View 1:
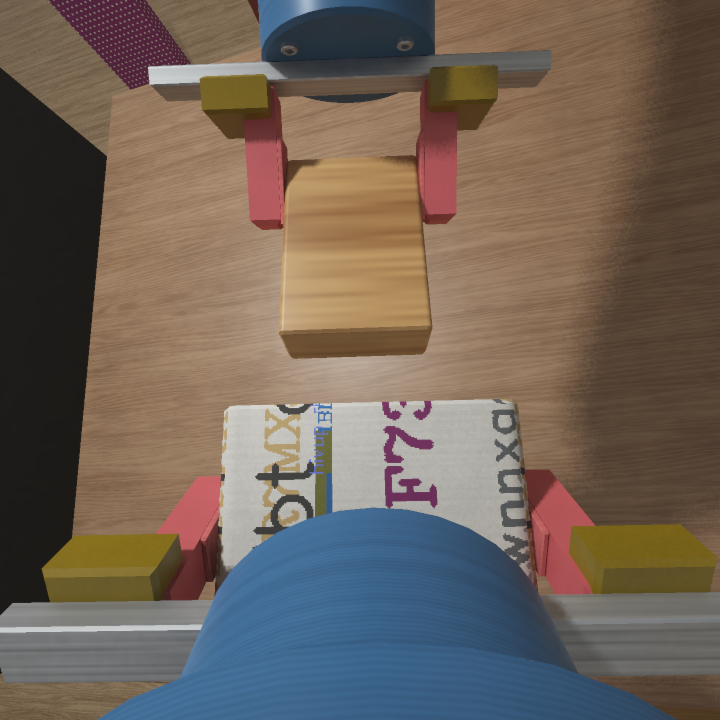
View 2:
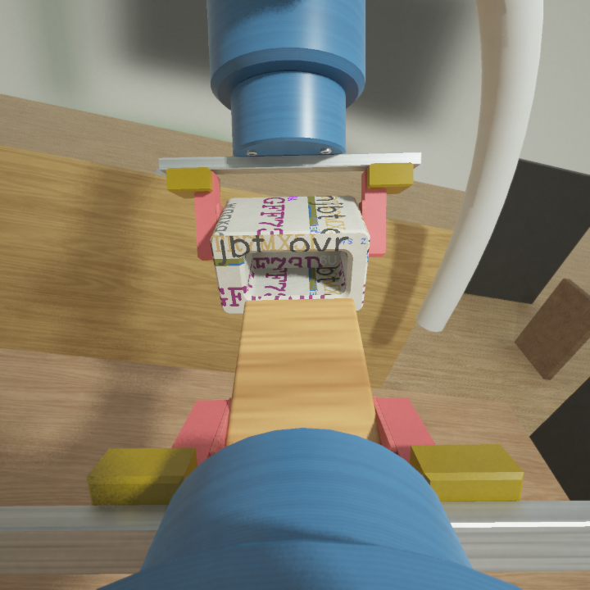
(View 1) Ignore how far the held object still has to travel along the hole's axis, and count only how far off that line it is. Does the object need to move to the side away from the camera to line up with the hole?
No
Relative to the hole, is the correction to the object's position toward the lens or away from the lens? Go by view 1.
Toward the lens
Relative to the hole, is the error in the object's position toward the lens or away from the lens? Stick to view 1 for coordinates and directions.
Away from the lens
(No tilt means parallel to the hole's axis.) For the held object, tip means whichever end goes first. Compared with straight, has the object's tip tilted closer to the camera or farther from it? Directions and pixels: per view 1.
Closer to the camera.
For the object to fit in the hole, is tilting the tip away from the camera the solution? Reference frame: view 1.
Yes
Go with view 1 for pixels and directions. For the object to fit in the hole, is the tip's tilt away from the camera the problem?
No
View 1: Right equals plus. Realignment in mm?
1.1 mm
